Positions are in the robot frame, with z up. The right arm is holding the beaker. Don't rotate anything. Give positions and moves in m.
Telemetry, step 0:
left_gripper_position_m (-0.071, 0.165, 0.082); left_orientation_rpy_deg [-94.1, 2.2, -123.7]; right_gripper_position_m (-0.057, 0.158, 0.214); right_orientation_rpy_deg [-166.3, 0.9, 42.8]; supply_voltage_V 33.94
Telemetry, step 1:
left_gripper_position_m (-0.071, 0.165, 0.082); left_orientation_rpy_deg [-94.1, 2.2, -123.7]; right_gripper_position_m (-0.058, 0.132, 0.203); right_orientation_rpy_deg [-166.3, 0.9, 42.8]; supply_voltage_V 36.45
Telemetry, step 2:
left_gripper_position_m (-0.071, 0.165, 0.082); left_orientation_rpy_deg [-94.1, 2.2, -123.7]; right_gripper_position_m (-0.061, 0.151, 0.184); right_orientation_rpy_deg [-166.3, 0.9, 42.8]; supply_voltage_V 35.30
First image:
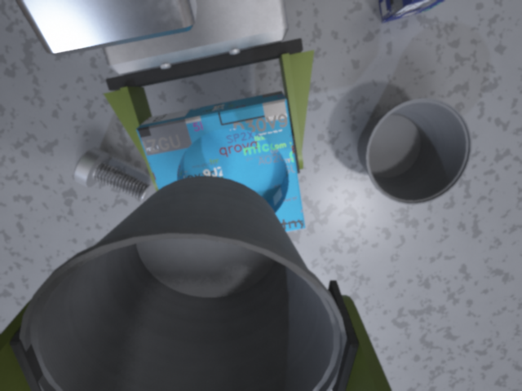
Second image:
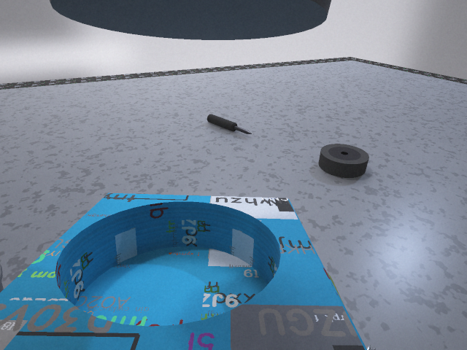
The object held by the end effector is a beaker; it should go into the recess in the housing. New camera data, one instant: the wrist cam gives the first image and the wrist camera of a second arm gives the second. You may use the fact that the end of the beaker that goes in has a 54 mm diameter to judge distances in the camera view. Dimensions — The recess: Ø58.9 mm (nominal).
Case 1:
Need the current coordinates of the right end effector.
(-0.061, 0.151, 0.184)
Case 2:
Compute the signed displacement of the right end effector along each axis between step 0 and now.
(-0.004, -0.007, -0.030)
